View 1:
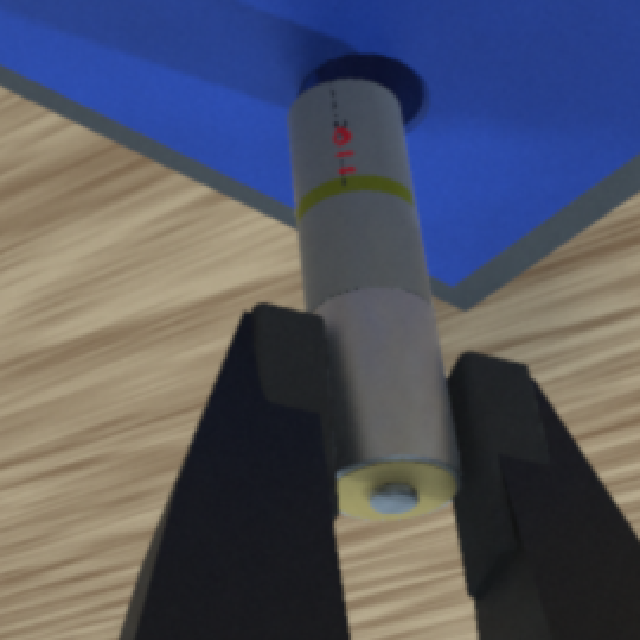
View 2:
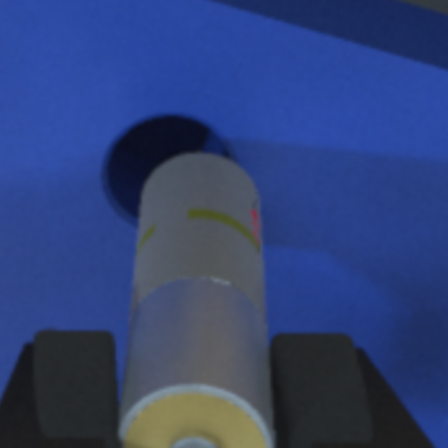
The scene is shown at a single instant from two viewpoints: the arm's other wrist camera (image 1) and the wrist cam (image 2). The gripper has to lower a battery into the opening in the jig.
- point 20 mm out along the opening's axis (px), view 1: [364, 221]

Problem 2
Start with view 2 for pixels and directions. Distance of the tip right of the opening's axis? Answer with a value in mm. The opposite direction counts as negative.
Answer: 3

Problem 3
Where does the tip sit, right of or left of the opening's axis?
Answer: right
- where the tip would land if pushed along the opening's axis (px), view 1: [343, 86]
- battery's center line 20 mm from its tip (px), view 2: [198, 287]
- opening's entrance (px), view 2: [169, 174]
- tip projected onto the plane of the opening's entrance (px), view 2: [195, 185]
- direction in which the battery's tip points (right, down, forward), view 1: [-0.03, -0.73, 0.68]
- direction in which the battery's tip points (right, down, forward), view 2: [0.14, -0.34, 0.93]
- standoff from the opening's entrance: 5 mm

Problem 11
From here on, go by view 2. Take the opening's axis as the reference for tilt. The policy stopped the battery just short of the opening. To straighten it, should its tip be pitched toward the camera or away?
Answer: Its tip should be pitched toward the camera.

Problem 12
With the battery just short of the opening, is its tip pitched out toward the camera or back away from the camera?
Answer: Back away from the camera

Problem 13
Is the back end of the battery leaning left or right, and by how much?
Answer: Left, 6.4°

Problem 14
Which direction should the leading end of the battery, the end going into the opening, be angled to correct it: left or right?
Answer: left
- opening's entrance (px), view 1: [363, 100]
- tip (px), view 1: [343, 114]
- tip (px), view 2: [200, 204]

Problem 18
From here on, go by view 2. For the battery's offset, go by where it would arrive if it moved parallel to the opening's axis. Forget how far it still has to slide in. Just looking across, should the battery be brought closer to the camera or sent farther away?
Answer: closer

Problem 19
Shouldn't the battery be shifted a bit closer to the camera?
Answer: Yes
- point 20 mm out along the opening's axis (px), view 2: [185, 255]

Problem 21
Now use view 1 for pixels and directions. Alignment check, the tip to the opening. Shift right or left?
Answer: right

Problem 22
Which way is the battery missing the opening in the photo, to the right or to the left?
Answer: It's missing it to the left.
